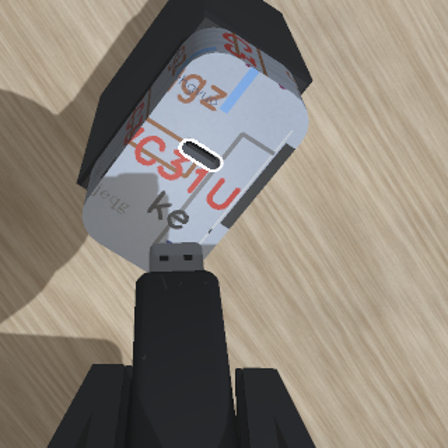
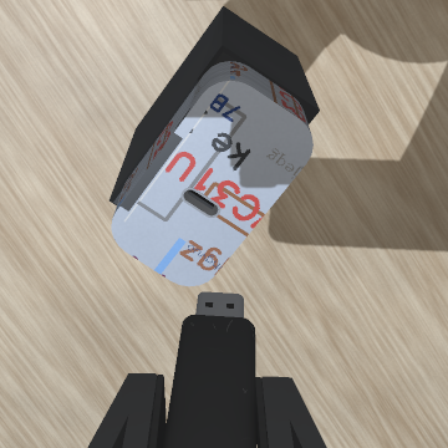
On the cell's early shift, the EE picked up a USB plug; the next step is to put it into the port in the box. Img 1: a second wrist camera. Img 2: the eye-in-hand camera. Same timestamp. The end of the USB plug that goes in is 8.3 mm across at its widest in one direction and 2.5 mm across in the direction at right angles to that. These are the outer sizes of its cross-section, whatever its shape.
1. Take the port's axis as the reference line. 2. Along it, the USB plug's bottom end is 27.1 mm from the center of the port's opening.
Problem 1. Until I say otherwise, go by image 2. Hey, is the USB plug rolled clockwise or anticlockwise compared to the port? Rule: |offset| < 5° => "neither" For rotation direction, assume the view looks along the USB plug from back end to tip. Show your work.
Across its tip, its midline runs from (198, 296) to (243, 299)
Matched to the port, that would run from (202, 284) to (239, 310)
So it's rolled about 36° anticlockwise
So: anticlockwise
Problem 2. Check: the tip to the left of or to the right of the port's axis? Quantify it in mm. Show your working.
Tip at (220, 297), port at (200, 202)
Gap along the axis ≈ 27.1 mm
Pushed straight in, it lands at (222, 207)
Its miss has a component of 21.5 px to the right
Scale that way ≈ 4.37 px/mm
Offset = 21.5 / 4.37 = 4.9 mm
So: right, 4.9 mm
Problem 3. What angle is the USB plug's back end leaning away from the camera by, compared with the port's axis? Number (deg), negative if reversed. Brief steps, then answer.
Tip at (220, 297)
20 mm back along its center line: (213, 400)
If it were straight, that would be at (219, 404)
The difference has a component of 3.3 px nearer to the camera
At about 5.77 px/mm, that's 3.3 / 5.77 = 0.6 mm
Its back end leans asin(0.6 / 20) = 2° that way, so its tip points further from the camera
So: -2
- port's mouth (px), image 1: (201, 155)
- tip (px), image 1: (175, 248)
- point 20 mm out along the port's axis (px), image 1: (204, 223)
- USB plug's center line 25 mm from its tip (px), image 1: (182, 409)
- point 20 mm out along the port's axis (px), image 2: (195, 263)
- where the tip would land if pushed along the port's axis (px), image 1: (177, 149)
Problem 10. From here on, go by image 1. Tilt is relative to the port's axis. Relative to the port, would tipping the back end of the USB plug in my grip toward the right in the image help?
No
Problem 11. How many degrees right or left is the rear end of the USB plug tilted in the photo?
2° right.
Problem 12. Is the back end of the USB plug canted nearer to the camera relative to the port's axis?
no
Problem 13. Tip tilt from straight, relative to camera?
2° toward the camera.
